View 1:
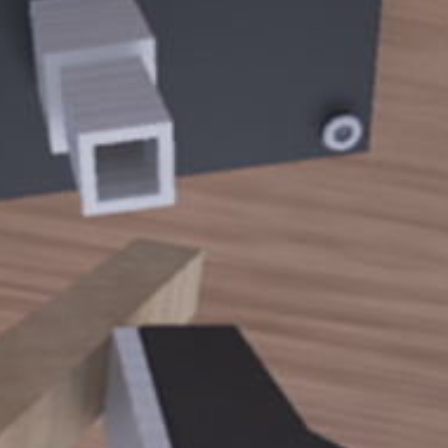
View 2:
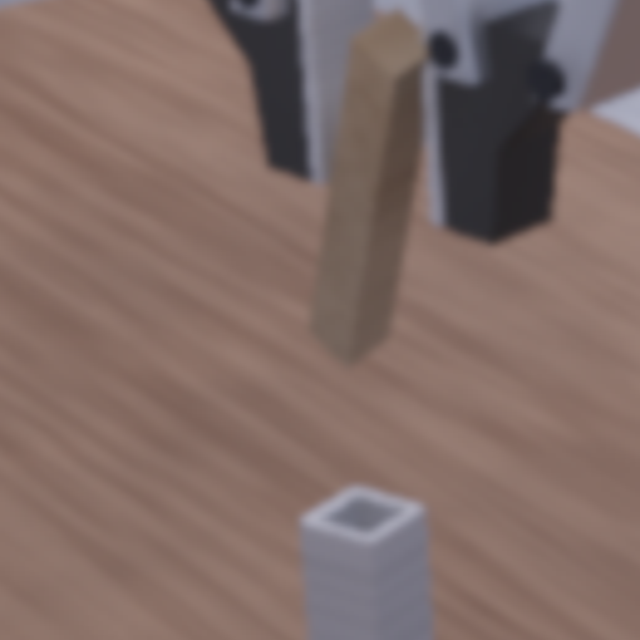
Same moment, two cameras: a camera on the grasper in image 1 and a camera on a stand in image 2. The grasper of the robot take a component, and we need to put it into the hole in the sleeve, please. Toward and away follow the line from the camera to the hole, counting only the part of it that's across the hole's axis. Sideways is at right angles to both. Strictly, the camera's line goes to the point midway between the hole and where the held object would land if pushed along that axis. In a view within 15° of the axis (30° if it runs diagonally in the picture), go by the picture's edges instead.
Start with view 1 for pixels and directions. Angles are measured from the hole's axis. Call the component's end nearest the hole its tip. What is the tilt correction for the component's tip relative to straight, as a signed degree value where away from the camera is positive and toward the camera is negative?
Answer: -26°
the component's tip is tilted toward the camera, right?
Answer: no
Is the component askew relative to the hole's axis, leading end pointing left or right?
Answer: right
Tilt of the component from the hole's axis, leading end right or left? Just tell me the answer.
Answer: right
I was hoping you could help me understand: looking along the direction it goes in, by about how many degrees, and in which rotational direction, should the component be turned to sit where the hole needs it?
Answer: 9° counterclockwise
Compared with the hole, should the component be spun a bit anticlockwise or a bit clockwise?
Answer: anticlockwise
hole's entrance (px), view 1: [127, 170]
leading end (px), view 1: [165, 275]
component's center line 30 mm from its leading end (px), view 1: [61, 367]
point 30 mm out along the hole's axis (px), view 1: [174, 305]
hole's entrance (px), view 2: [362, 514]
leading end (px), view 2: [348, 335]
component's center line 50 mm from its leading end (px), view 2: [390, 77]
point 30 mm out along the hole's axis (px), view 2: [347, 295]
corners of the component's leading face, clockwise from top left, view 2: [308, 332], [349, 302], [389, 339], [347, 369]
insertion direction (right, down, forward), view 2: [0.01, 0.87, 0.50]
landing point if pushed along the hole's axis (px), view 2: [361, 514]
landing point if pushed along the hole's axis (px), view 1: [128, 169]
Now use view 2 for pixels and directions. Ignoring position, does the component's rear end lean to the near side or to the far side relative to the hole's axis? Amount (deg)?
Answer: near side, 31°
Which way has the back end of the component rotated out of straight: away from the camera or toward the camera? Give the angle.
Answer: Toward the camera, 31°
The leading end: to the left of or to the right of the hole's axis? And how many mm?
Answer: left, 0.2 mm
